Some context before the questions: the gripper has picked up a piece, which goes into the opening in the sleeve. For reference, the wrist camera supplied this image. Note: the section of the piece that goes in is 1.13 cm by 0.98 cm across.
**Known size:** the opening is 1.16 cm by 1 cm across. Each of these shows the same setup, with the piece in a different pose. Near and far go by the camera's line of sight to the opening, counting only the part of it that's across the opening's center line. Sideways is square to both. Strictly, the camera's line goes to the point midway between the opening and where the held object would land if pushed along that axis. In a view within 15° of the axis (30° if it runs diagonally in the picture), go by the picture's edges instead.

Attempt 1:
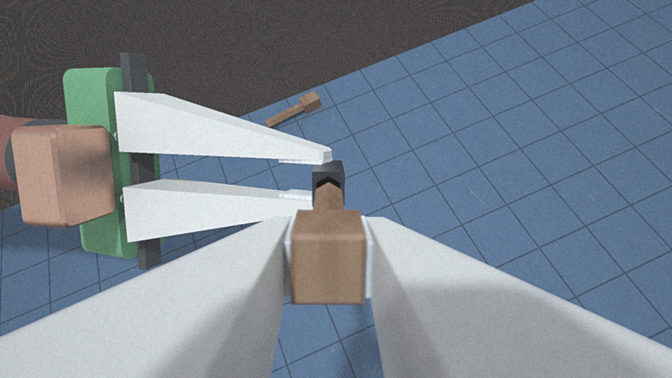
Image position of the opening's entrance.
(328, 189)
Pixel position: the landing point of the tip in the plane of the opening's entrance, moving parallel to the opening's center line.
(328, 189)
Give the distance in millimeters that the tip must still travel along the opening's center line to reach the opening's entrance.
Can't tell exactly when looking along the axis: roughly 5 to 23 mm. A side view would help.

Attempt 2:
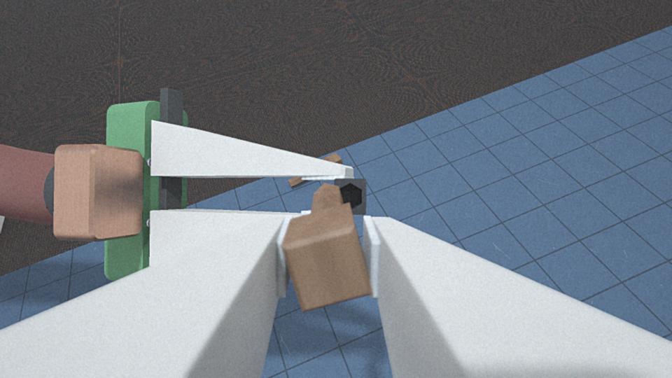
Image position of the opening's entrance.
(350, 196)
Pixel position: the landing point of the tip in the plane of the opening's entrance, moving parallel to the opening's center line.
(330, 196)
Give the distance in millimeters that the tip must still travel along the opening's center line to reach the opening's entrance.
Can't tell exactly when looking along the axis: roughly 7 to 25 mm. A side view would help.

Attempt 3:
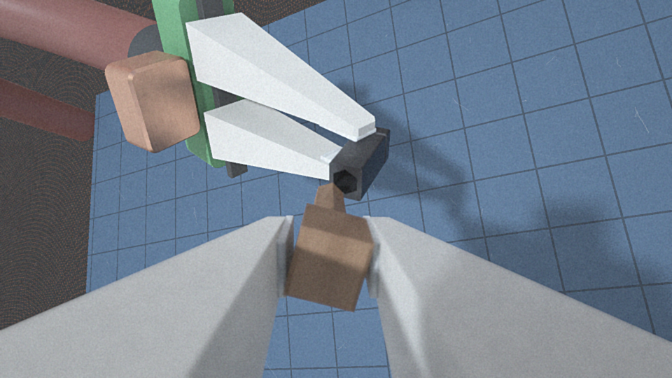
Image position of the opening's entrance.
(345, 182)
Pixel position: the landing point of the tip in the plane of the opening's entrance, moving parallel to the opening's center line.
(337, 185)
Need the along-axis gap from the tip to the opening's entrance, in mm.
8.4 mm

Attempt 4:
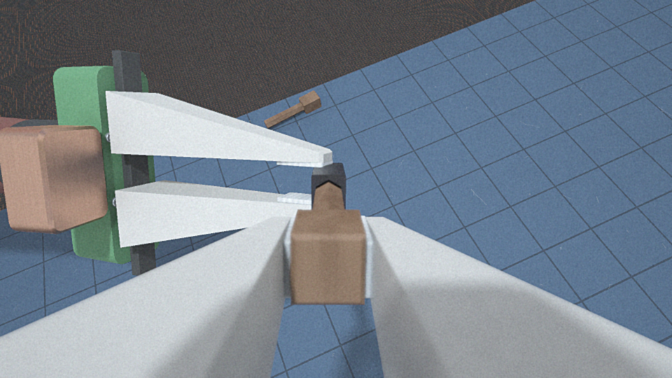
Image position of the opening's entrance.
(328, 193)
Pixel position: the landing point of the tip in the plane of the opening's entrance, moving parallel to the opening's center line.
(328, 193)
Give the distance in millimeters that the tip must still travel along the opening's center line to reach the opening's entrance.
Can't tell exactly when looking along the axis: roughly 0 to 14 mm. A side view would help.

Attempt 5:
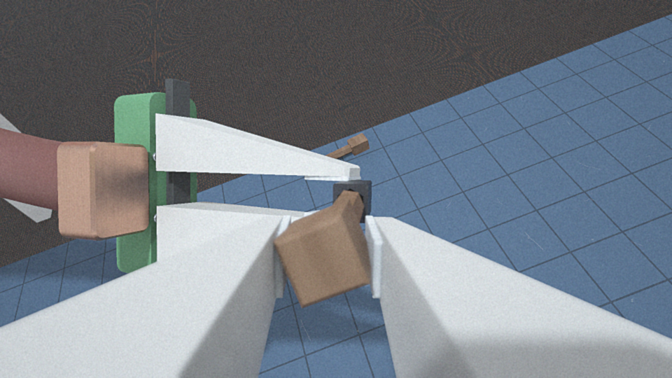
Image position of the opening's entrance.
(350, 203)
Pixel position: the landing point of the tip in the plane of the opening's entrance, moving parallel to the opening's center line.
(349, 203)
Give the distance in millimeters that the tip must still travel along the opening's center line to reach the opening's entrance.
Can't tell exactly when looking along the axis: roughly 0 to 11 mm. A side view would help.

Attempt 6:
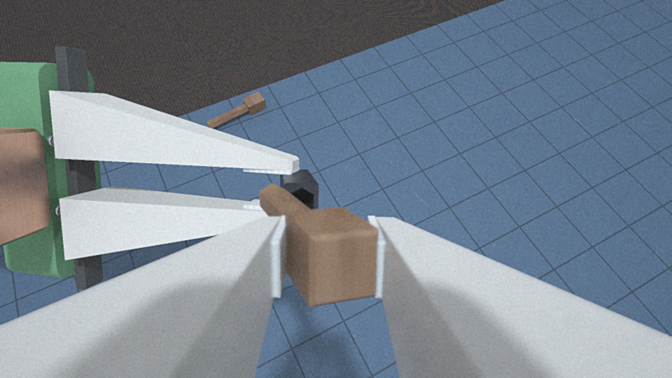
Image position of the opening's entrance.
(301, 201)
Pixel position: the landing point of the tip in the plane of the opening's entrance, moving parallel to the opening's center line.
(272, 193)
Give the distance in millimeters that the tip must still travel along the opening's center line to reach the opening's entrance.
Can't tell exactly when looking along the axis: roughly 0 to 16 mm. A side view would help.

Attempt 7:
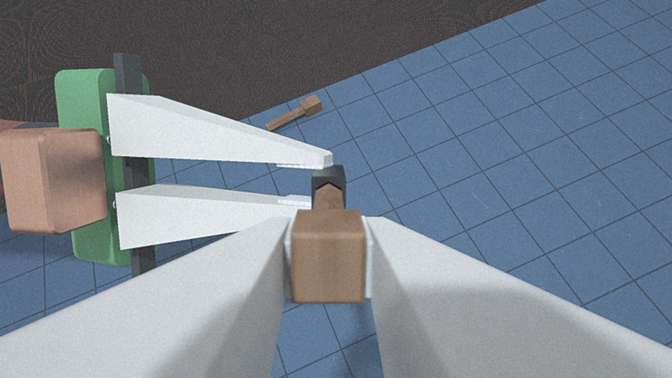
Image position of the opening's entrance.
(328, 195)
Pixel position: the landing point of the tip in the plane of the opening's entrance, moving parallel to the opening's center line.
(328, 195)
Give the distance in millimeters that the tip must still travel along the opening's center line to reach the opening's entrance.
Can't tell exactly when looking along the axis: roughly 0 to 14 mm. A side view would help.

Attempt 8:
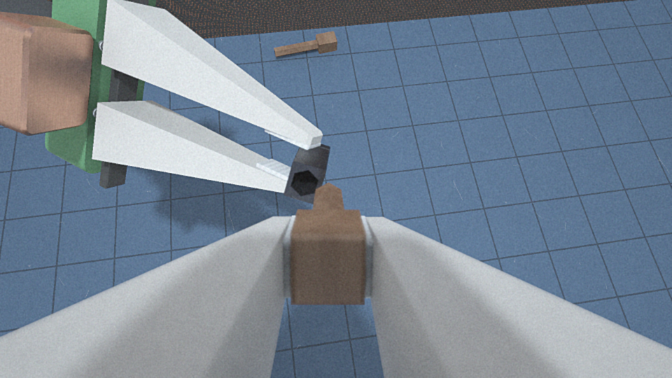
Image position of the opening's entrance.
(304, 183)
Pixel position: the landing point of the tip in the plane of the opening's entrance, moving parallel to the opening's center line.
(329, 190)
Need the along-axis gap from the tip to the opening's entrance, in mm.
6.5 mm
